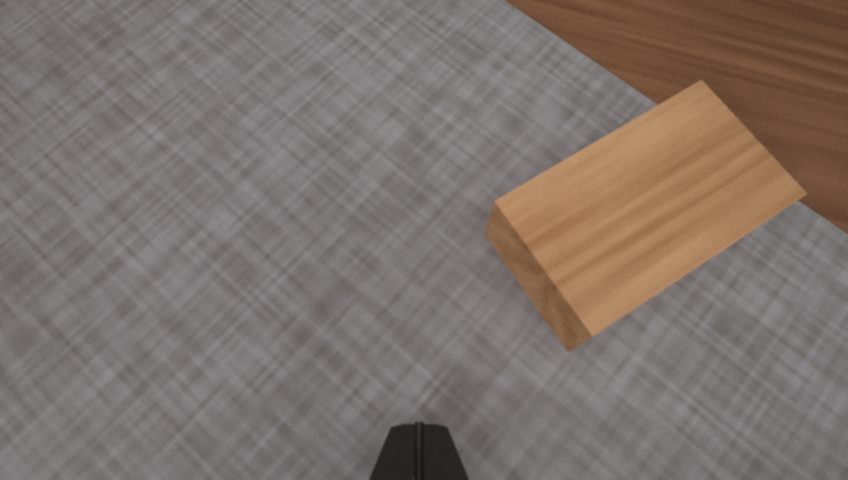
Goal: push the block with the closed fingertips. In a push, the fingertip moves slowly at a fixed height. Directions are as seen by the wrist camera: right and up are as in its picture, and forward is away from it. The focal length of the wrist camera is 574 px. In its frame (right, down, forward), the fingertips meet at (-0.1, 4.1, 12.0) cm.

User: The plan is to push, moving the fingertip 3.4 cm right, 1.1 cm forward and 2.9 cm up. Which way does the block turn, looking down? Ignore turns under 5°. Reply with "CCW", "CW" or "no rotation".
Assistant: no rotation

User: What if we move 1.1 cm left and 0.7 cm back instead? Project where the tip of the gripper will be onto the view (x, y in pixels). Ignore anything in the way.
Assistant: (361, 447)
